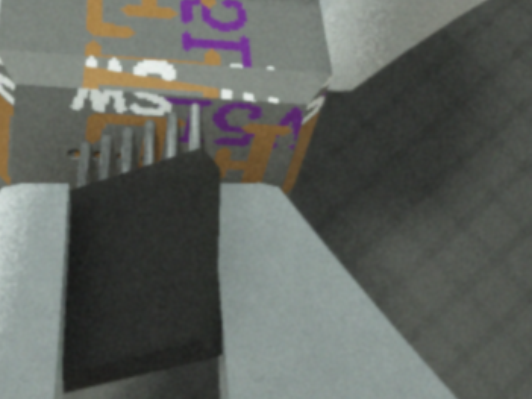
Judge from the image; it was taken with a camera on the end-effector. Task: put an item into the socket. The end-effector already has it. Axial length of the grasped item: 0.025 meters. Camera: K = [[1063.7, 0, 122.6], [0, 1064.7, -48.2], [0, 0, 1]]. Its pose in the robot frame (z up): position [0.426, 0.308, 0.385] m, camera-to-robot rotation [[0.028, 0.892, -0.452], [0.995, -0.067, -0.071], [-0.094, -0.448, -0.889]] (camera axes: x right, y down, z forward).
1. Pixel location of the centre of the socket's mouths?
(136, 158)
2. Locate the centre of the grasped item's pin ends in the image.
(139, 126)
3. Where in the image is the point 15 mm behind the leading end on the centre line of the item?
(131, 260)
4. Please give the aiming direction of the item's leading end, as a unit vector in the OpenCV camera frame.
[0.06, -0.67, 0.74]
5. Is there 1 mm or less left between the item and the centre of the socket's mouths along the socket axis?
yes
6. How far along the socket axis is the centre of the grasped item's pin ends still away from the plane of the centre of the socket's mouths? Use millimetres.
0.5 mm
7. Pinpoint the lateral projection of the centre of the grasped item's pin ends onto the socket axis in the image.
(136, 162)
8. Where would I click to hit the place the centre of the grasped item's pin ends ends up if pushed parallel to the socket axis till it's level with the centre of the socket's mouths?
(139, 123)
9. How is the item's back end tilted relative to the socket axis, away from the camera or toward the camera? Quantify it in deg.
0°
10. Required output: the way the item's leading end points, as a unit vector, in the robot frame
[-0.93, 0.05, -0.37]
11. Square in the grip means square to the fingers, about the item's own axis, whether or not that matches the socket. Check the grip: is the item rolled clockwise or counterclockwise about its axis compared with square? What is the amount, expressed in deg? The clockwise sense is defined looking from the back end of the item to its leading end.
31° counterclockwise
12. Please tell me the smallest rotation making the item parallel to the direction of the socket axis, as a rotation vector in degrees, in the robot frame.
[-1, 1, 3]
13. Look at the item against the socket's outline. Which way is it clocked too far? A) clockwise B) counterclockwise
B
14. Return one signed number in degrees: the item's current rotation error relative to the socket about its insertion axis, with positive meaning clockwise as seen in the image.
-38
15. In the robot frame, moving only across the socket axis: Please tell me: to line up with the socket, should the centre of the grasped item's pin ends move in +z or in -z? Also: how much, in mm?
5.4 mm -z
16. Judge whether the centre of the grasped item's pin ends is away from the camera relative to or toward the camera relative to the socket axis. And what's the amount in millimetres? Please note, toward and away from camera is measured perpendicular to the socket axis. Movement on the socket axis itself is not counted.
5.8 mm toward
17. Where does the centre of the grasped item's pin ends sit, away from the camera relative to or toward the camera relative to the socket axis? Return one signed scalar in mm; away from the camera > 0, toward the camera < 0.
-5.8
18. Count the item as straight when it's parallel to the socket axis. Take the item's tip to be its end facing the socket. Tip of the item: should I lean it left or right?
Left.
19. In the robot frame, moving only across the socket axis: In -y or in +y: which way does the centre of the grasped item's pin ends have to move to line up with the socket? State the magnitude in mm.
0.8 mm -y
